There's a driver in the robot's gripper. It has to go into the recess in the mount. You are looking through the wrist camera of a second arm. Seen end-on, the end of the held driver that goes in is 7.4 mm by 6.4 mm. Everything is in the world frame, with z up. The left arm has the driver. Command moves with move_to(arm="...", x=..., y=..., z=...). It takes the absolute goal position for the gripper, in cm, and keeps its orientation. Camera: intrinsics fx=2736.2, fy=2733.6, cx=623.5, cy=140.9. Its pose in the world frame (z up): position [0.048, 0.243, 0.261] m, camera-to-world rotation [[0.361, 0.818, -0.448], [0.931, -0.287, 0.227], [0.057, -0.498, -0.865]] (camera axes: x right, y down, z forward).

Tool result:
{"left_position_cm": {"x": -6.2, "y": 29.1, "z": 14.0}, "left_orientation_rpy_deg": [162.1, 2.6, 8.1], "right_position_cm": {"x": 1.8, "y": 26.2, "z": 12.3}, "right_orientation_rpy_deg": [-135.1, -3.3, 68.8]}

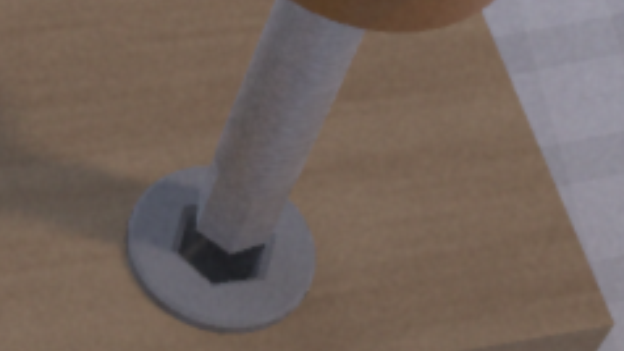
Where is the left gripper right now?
{"x": -6.2, "y": 29.1, "z": 14.0}

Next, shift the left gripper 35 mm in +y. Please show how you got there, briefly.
Now at {"x": -6.2, "y": 29.1, "z": 14.0}
Move by {"x": 0.0, "y": 3.5, "z": 0.0}
x: -6.2 + 0.0 = -6.2
y: 29.1 + 3.5 = 32.6
z: 14.0 + 0.0 = 14.0
Answer: move_to(arm="left", x=-6.2, y=32.6, z=14.0)
